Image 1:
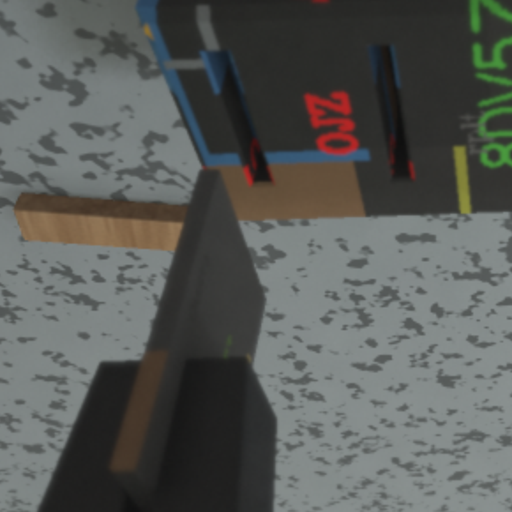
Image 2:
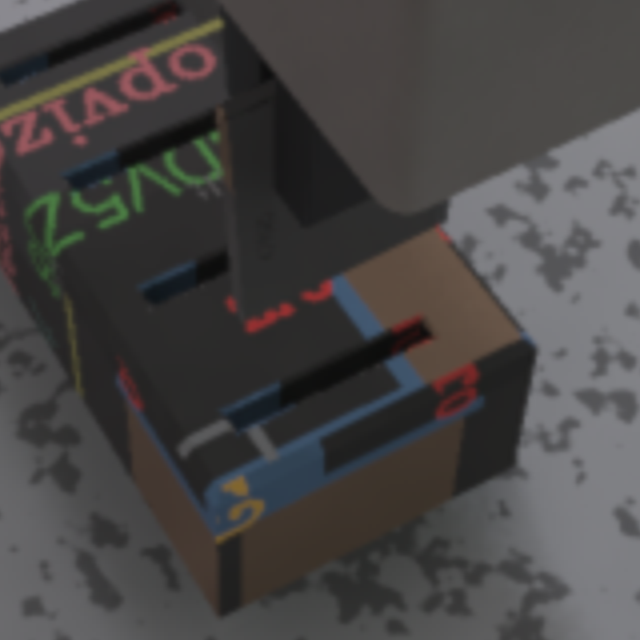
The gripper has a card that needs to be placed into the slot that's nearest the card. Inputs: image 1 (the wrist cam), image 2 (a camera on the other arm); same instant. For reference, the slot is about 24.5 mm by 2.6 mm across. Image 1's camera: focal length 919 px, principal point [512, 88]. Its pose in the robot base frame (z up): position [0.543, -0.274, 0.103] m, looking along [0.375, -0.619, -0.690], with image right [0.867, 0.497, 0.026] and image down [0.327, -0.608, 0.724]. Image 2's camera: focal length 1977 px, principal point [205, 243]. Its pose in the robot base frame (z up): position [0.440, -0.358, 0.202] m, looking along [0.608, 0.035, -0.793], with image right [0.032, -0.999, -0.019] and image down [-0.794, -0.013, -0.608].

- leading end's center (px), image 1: [235, 238]
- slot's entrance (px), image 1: [240, 124]
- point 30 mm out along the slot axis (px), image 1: [188, 345]
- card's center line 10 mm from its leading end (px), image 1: [217, 314]
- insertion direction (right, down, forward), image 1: [-0.03, -0.72, 0.69]
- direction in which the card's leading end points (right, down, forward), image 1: [-0.02, -0.69, 0.73]
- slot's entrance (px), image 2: [330, 372]
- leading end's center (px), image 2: [342, 265]
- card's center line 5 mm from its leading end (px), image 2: [341, 236]
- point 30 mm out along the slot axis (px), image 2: [340, 195]
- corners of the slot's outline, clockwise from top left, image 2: [224, 412], [421, 317], [434, 334], [236, 430]
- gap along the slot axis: 15.7 mm
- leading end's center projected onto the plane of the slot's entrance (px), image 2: [337, 353]
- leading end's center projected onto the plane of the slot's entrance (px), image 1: [258, 133]

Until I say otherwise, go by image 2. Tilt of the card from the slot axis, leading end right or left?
right

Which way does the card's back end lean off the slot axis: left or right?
left

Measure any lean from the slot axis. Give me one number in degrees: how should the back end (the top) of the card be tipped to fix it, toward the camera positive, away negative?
-2°

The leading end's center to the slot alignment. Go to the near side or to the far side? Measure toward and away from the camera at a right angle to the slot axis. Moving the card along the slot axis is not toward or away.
near side

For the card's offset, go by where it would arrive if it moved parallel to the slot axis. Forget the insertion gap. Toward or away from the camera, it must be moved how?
Toward the camera
